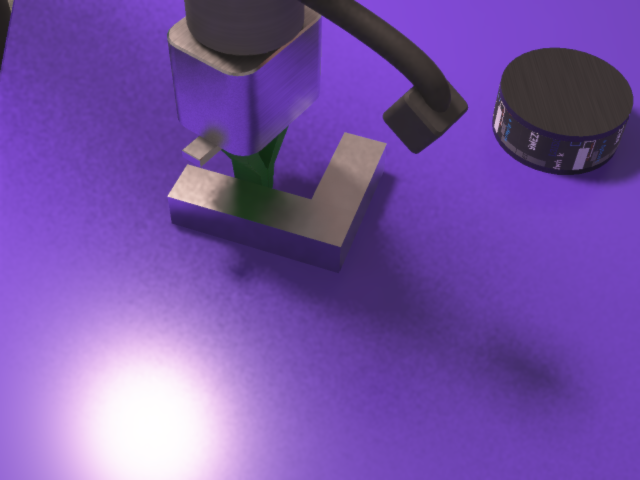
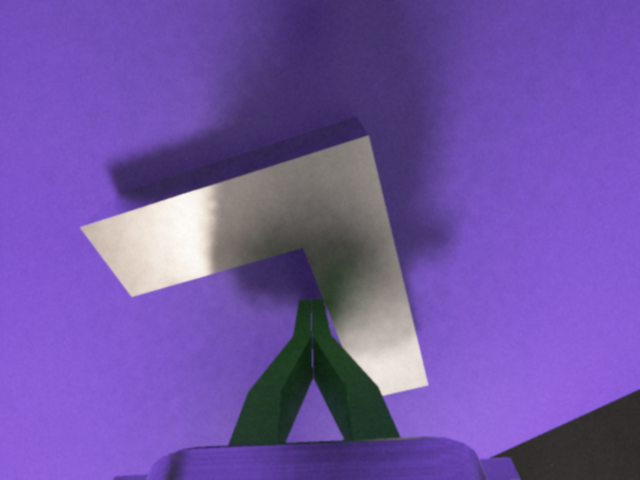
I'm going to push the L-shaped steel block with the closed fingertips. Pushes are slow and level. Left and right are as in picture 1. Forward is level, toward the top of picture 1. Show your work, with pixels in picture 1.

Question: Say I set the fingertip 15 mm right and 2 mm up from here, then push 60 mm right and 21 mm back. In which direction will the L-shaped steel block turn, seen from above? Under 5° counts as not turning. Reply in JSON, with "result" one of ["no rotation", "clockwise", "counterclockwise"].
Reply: Center of mass: (294, 205)
Path: (278, 180) to (377, 207)
Looking along the push, its line passes 14 mm left of the center of mass.
Pushing on the left turns it clockwise.
Answer: {"result": "clockwise"}
